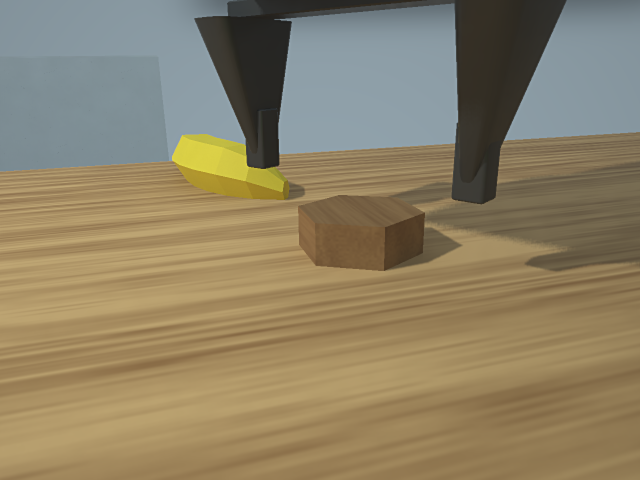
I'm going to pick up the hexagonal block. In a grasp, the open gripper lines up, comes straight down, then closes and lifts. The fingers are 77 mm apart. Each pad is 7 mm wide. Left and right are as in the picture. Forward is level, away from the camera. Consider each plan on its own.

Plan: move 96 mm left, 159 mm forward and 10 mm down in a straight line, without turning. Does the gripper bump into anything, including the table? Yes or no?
Yes

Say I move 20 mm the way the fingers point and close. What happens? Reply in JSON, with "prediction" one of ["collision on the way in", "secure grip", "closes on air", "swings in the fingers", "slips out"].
{"prediction": "secure grip"}

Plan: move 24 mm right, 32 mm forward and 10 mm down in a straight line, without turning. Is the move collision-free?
Yes.

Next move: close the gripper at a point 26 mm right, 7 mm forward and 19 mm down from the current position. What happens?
A finger catches its edge, and pushes it aside.

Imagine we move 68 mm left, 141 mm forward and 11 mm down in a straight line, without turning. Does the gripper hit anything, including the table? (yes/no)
yes

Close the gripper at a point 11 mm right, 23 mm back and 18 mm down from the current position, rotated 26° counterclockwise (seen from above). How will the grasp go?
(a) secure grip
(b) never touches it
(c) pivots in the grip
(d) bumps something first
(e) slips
e

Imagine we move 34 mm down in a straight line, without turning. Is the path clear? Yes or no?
No

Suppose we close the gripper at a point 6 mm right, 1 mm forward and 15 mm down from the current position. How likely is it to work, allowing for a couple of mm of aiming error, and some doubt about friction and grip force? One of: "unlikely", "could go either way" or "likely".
likely

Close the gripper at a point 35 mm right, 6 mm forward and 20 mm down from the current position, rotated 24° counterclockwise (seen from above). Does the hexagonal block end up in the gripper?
No.

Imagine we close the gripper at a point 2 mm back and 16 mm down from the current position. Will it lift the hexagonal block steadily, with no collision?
Yes.

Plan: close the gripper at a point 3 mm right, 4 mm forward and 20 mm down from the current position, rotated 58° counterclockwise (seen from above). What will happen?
It's held firmly, and lifts cleanly.

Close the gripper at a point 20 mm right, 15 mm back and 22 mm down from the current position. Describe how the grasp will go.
A finger hits the hexagonal block on the way in.

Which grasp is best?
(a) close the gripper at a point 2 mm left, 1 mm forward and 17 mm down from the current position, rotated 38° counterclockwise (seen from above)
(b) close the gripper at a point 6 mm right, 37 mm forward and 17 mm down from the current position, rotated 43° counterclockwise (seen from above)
(a)
